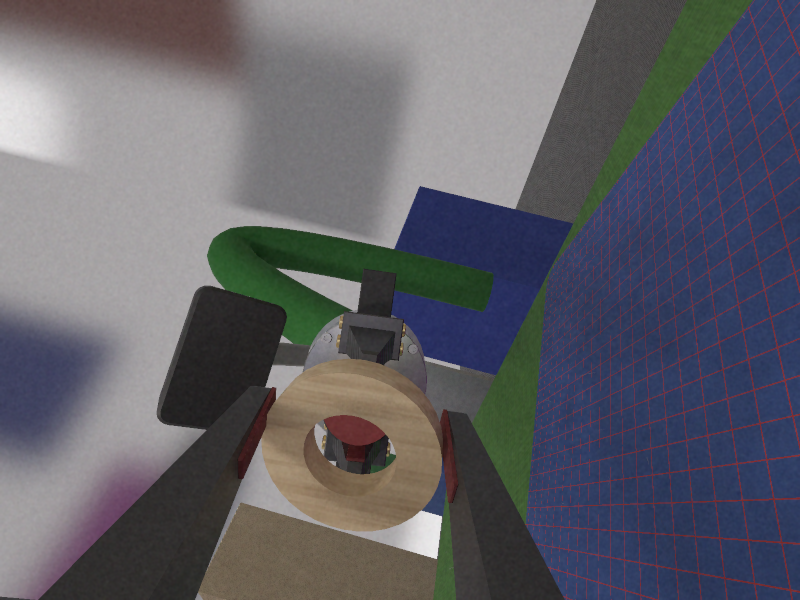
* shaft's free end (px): (360, 405)
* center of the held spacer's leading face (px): (357, 437)
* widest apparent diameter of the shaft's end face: 78 px
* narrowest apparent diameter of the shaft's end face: 75 px
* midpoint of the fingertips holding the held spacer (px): (359, 406)
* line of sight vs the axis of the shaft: 1°
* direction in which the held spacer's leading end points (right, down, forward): [0.13, -0.27, 0.95]
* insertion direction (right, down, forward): [-0.11, 0.27, 0.96]
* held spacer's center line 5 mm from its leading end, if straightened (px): (357, 438)
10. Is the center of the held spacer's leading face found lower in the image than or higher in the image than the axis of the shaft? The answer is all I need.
lower
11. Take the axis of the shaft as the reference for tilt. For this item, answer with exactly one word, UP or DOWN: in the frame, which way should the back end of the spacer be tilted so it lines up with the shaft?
UP
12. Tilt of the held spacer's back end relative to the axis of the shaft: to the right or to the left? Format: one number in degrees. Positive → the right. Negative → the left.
-12
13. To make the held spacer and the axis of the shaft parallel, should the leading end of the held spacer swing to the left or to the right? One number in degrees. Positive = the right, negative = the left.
-12
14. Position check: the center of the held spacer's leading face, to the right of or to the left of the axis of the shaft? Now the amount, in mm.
left, 0.5 mm
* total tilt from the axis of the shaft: 35°
